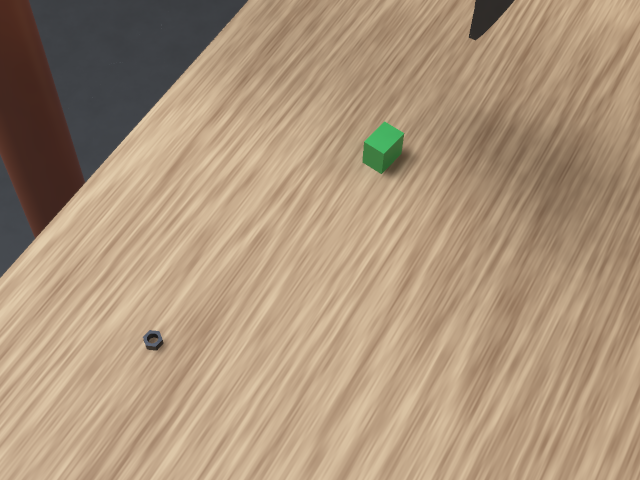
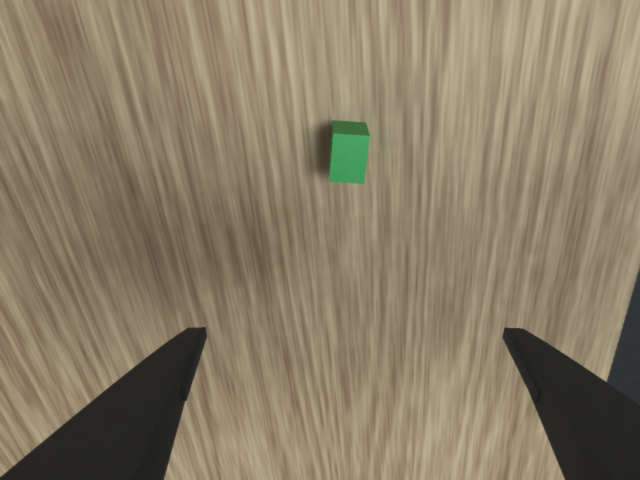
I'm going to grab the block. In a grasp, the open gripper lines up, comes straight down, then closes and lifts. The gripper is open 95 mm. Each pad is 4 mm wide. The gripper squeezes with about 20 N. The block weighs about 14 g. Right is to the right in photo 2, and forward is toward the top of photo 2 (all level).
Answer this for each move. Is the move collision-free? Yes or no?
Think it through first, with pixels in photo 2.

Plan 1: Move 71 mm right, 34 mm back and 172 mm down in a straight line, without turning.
Path of the gripper's tip: [354, 331] to [444, 203]
Height above the table: 162 mm to -10 mm
After 179 mm, a finger hits the table at [368, 204].
Answer: No
